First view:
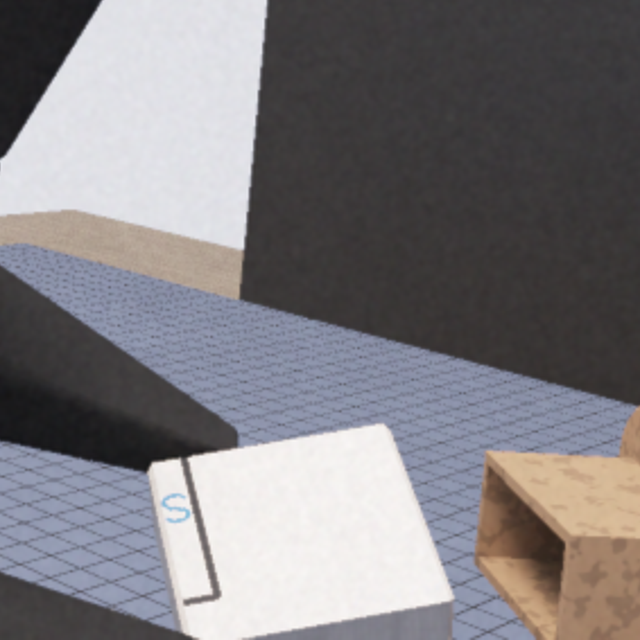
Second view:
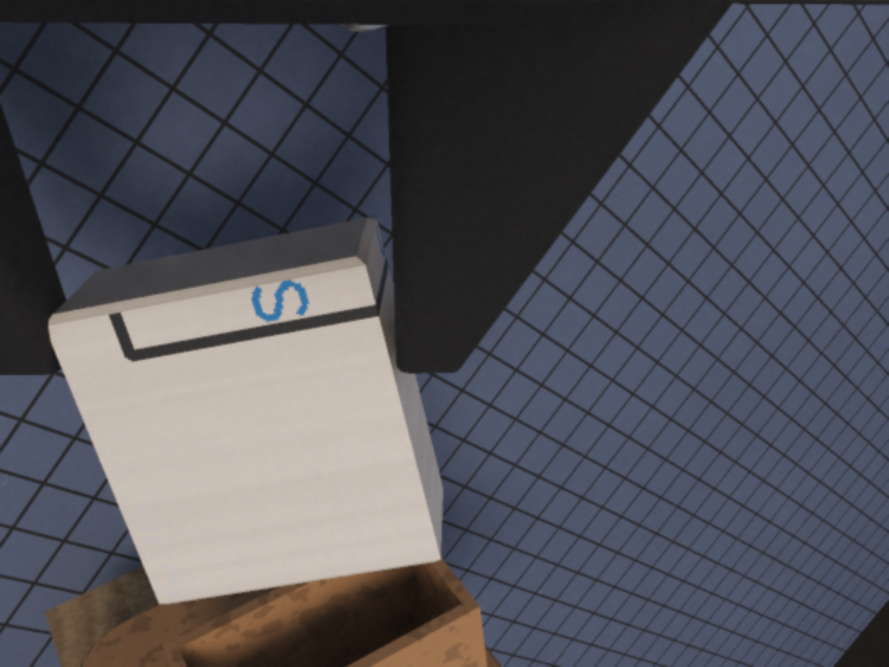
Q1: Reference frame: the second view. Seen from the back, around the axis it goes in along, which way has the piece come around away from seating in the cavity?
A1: Clockwise
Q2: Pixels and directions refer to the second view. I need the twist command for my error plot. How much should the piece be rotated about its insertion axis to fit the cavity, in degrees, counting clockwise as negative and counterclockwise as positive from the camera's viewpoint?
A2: 29°
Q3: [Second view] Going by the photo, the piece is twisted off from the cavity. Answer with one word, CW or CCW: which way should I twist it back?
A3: CCW
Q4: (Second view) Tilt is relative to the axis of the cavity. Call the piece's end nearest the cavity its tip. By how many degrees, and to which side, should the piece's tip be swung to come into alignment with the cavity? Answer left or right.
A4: 2 degrees, left
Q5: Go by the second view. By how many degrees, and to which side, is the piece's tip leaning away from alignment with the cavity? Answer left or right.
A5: 2 degrees, right
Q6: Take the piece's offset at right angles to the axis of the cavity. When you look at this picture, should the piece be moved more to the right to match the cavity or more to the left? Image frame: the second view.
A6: left
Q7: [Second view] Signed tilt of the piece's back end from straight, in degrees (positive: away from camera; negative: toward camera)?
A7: +13°
